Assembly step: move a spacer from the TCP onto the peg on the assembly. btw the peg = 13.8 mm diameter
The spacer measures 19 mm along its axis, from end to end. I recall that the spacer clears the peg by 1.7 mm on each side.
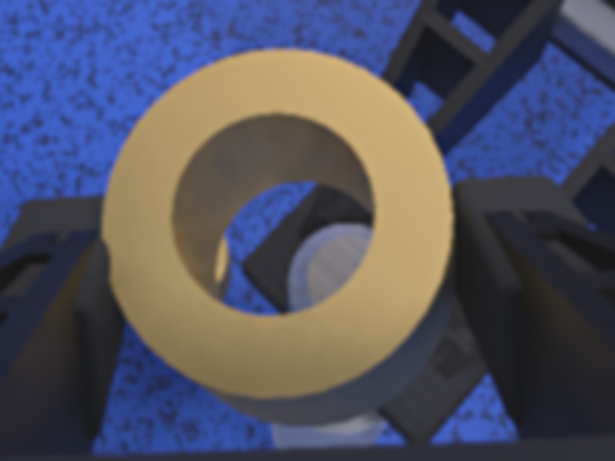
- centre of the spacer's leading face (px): (302, 266)
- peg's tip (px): (352, 280)
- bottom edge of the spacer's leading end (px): (309, 427)
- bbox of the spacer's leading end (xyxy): [158, 126, 454, 426]
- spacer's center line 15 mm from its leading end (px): (279, 223)

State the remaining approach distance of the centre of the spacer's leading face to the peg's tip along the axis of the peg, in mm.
Hard to tell when looking along the axis: probably 5 to 18 mm. A look from the side would settle it.
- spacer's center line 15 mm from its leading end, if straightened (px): (303, 222)
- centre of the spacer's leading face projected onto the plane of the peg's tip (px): (301, 297)

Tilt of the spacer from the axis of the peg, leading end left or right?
right

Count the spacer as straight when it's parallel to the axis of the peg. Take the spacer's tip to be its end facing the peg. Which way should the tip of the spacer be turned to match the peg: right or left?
Left

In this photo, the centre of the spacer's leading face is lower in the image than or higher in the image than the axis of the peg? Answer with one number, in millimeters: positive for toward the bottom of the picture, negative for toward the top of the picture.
1.7

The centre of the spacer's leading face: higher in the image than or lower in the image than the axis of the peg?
lower

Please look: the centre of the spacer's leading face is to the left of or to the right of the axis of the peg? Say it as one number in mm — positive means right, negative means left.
-5.6

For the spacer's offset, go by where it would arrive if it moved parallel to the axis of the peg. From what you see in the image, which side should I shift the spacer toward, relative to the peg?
The right

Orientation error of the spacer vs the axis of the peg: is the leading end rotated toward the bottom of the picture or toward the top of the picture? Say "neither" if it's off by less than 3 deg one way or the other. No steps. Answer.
neither

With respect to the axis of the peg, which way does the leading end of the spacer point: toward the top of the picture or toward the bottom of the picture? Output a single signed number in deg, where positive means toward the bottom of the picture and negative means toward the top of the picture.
0
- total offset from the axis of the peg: 5.9 mm
